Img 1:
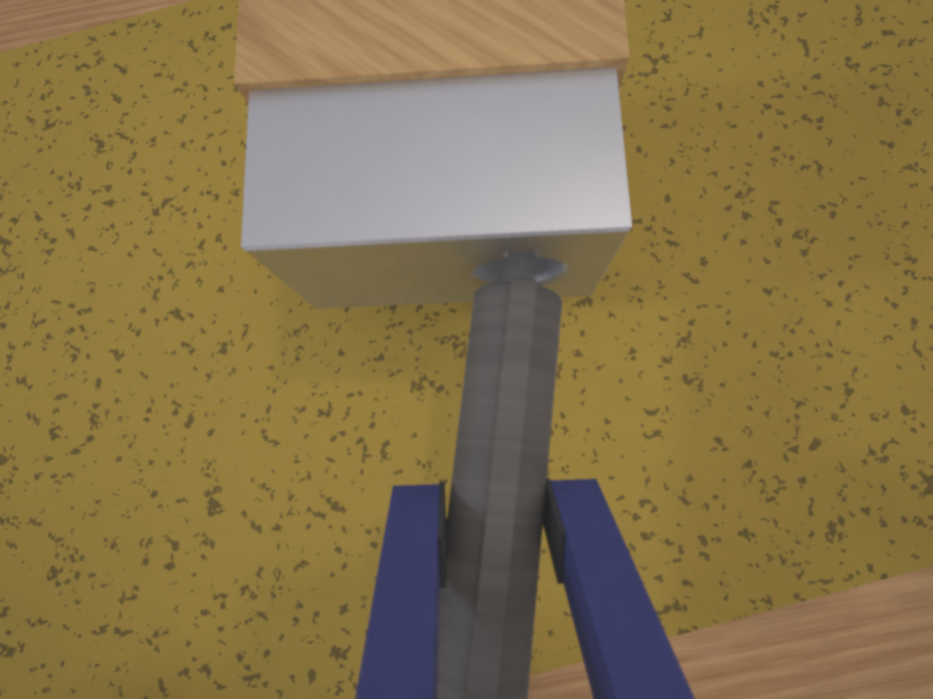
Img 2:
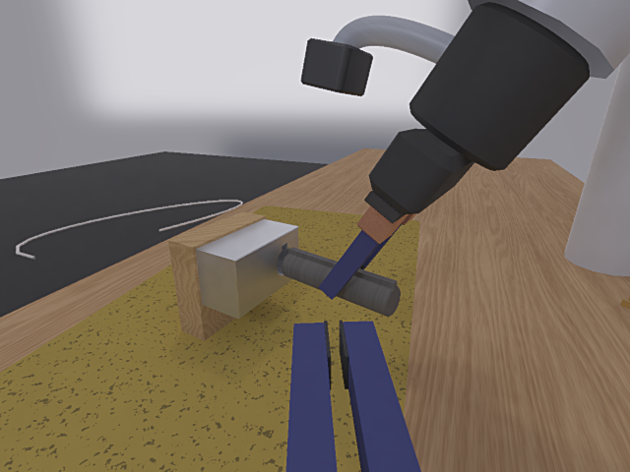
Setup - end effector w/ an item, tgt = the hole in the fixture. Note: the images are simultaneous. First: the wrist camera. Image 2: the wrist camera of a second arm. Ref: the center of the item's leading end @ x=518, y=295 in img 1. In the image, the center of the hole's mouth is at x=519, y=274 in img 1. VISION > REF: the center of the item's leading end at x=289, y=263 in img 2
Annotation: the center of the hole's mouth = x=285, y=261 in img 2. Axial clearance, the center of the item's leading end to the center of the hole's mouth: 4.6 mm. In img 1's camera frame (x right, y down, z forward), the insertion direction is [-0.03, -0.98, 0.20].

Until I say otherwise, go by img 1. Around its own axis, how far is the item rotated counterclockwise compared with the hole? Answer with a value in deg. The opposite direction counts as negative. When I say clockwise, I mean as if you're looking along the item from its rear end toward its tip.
-4
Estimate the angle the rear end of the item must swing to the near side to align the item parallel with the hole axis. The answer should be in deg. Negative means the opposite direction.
-1
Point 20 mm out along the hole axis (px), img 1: x=524, y=360
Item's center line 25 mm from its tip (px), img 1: x=506, y=404
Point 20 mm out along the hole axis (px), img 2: x=307, y=267
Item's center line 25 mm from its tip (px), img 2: x=315, y=273
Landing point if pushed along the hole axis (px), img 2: x=284, y=262
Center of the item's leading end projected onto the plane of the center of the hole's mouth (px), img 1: x=517, y=275
